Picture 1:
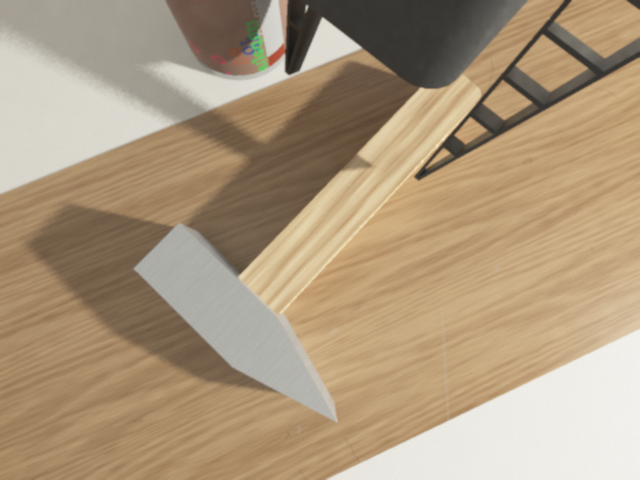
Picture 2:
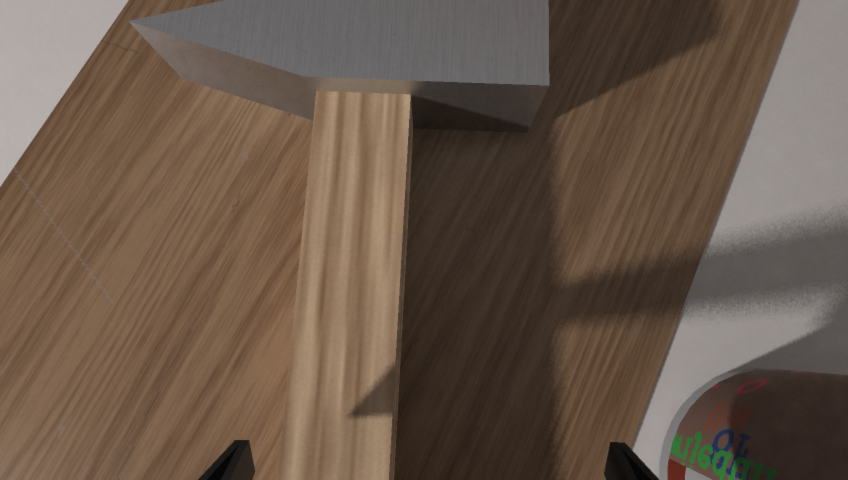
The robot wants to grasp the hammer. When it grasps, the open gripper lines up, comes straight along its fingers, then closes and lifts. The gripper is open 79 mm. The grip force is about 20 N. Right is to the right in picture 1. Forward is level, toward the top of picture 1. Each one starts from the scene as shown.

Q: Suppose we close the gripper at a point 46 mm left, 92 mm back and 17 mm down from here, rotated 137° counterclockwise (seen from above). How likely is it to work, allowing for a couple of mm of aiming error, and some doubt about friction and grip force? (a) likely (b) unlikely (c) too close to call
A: b

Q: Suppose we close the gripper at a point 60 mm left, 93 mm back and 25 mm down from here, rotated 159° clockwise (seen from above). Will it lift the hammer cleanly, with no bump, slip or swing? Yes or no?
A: No
